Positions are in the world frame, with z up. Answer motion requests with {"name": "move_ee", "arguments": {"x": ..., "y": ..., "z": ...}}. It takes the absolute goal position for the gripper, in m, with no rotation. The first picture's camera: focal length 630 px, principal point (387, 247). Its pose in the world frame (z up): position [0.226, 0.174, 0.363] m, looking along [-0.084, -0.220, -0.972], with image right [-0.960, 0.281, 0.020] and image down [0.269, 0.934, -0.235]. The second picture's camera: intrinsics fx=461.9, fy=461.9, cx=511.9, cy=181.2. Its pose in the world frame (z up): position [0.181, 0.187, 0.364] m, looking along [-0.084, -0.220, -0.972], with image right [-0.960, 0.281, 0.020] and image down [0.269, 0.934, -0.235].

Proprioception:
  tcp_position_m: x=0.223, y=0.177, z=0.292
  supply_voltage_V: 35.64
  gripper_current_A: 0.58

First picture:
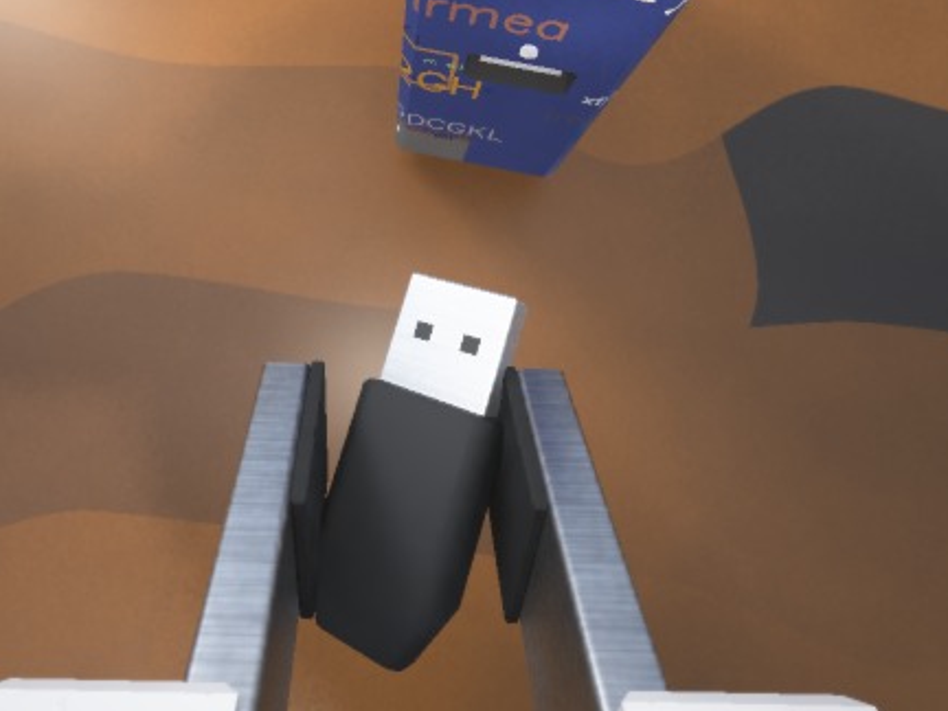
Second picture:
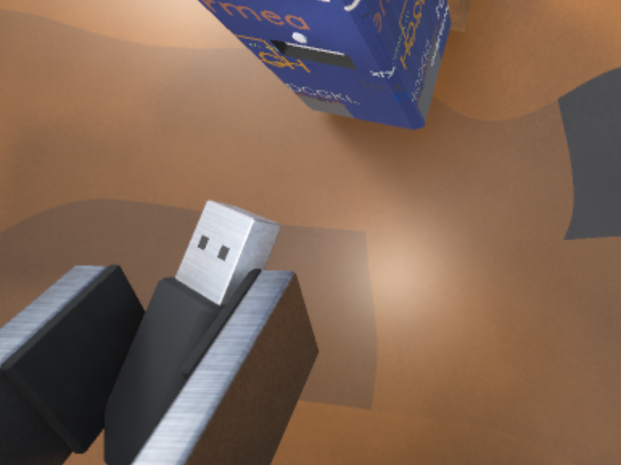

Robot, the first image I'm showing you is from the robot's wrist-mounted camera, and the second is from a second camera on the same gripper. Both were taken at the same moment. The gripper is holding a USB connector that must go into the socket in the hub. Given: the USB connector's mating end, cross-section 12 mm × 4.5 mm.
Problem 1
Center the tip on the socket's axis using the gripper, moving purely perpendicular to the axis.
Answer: {"name": "move_ee", "arguments": {"x": 0.222, "y": 0.178, "z": 0.290}}
